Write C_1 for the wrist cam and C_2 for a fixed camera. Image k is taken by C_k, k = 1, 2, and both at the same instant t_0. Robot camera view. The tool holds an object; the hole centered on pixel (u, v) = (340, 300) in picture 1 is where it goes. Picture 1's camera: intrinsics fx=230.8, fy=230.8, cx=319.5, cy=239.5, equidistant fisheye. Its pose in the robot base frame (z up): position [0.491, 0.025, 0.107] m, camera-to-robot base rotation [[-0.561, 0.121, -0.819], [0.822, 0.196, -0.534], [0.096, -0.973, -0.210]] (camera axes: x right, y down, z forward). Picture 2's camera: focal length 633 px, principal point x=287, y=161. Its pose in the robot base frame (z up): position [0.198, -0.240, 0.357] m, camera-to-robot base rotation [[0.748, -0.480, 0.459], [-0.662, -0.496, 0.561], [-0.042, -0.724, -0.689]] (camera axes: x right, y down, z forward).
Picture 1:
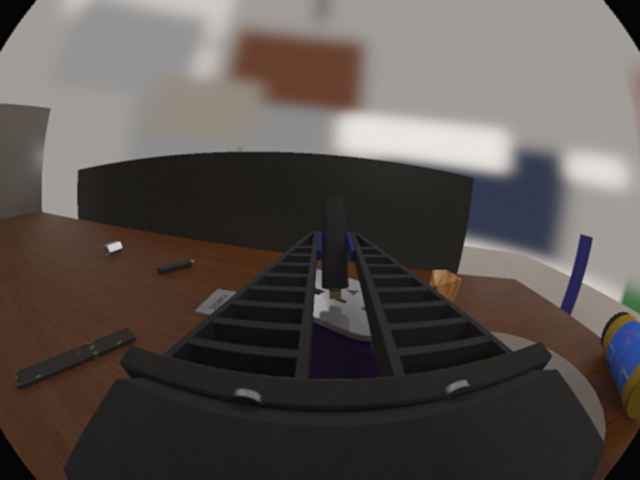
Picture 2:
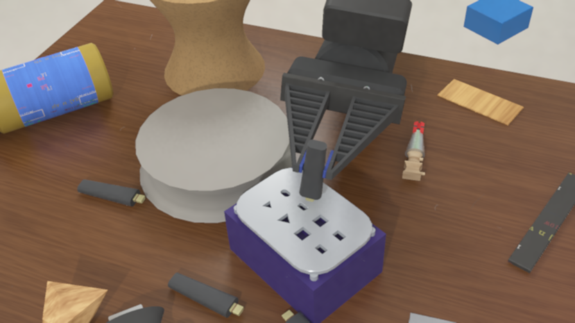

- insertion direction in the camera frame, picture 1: [-0.10, 0.97, 0.21]
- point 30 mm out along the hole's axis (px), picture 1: x=347, y=250
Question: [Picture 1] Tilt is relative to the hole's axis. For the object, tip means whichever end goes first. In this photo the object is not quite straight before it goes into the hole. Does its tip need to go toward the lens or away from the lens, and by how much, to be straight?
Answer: Away from the lens, 4°
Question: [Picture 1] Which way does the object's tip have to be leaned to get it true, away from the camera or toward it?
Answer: Away
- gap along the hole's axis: 0.0032 m
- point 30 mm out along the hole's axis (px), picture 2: x=301, y=174
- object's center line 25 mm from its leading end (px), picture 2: x=312, y=175
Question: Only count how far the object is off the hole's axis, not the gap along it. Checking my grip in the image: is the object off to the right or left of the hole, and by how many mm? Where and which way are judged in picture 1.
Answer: Left, 3.3 mm
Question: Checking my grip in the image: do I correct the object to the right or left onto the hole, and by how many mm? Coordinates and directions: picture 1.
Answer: Right, 3.3 mm
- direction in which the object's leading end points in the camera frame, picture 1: [0.03, 0.99, 0.12]
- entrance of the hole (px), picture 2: x=302, y=206
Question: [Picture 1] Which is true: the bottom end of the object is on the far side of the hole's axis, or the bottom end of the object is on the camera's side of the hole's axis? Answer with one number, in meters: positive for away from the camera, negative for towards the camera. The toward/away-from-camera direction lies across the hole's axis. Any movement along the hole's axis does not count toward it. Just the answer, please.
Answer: -0.0048
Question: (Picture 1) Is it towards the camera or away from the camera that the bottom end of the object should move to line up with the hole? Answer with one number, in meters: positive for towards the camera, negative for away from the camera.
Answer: -0.0048
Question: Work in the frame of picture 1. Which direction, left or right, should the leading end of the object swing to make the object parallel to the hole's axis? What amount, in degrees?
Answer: left, 8 degrees
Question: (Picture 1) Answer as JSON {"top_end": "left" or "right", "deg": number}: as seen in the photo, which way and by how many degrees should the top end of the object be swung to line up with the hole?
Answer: {"top_end": "right", "deg": 8}
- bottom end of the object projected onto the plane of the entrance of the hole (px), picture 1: x=334, y=303
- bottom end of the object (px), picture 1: x=335, y=298
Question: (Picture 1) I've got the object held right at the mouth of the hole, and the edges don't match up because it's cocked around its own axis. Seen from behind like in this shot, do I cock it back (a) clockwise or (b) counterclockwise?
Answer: a
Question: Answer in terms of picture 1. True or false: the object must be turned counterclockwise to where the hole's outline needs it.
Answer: False
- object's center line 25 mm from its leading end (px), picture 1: x=334, y=253
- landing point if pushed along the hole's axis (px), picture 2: x=309, y=202
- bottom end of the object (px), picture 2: x=309, y=199
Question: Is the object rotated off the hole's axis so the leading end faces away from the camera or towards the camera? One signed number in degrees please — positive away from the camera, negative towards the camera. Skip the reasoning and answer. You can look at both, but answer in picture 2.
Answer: 7
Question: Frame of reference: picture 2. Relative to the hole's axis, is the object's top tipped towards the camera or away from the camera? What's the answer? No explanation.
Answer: towards
